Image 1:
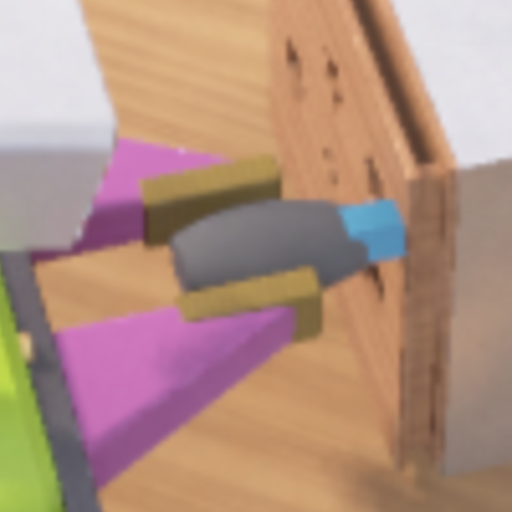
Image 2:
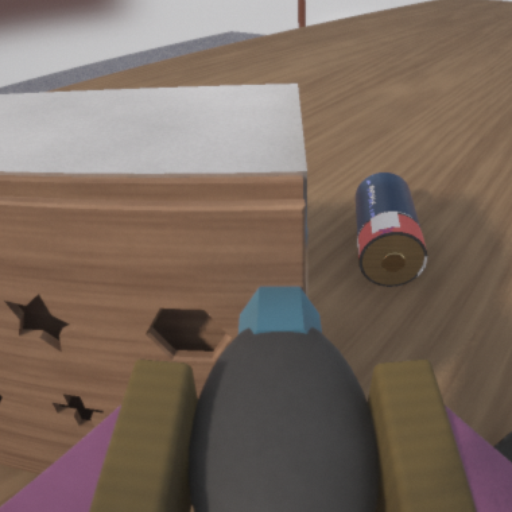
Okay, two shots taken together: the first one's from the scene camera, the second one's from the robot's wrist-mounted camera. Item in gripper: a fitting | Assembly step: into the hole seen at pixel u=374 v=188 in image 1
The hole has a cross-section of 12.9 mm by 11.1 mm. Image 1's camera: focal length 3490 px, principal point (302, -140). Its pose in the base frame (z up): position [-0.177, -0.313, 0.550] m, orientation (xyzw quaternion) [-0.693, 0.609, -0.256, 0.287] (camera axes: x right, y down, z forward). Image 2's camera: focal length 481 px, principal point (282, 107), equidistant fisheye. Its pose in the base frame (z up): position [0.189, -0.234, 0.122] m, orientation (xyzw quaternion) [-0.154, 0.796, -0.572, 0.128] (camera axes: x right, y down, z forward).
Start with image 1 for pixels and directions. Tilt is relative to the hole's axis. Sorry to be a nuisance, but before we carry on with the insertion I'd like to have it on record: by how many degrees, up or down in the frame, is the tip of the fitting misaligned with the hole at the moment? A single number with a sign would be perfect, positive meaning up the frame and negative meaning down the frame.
-1.7°
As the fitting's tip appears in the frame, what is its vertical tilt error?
Tip tilted down
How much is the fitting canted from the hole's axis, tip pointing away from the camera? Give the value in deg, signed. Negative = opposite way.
4.4
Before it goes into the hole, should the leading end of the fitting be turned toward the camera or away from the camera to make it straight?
toward
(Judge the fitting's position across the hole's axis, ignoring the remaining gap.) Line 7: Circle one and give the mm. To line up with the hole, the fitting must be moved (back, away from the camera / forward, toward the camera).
Back, away from the camera, 14 mm
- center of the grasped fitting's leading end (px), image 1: (396, 228)
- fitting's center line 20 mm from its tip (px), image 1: (287, 248)
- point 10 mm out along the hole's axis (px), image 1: (321, 199)
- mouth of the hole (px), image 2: (187, 336)
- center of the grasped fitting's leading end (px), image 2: (279, 312)
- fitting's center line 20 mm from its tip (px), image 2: (282, 414)
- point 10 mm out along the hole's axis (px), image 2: (177, 383)
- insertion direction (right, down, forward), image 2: [0.00, -0.31, 0.95]
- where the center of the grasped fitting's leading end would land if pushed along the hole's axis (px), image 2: (279, 309)
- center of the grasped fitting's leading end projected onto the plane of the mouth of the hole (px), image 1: (399, 228)
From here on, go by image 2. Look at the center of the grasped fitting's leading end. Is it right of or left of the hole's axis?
right
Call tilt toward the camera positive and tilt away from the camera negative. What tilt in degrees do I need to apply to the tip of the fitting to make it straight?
+4.7°
